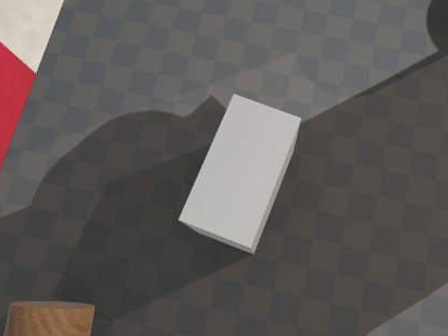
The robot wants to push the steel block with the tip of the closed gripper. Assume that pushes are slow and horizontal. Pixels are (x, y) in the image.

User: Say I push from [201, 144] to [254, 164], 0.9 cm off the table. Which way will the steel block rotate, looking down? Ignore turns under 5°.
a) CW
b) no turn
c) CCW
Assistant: a
